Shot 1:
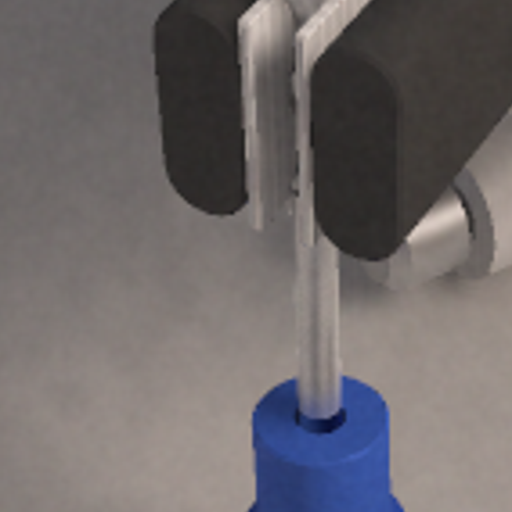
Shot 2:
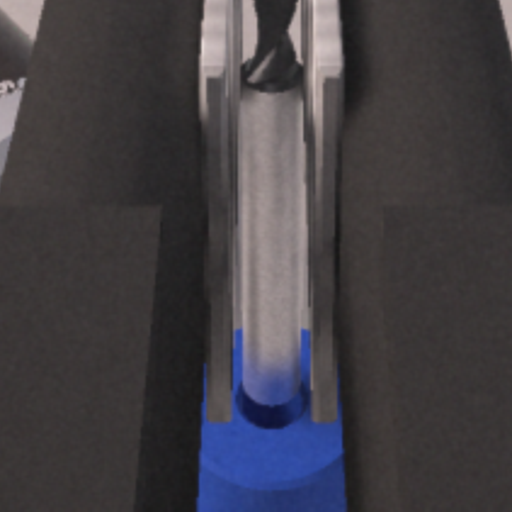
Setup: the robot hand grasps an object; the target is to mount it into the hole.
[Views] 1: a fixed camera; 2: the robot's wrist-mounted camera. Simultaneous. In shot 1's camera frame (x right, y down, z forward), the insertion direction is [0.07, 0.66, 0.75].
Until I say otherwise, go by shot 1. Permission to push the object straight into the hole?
Yes. It's lined up and straight, so push it straight in.

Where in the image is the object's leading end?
(319, 408)

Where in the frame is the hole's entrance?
(320, 416)

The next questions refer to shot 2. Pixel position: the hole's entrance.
(271, 398)

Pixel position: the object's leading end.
(271, 384)

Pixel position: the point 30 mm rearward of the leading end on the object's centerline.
(271, 57)

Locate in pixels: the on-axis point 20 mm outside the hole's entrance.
(273, 187)

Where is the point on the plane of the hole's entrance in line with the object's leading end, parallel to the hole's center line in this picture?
(271, 396)

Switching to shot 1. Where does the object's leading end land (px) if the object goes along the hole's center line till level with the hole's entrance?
(320, 417)
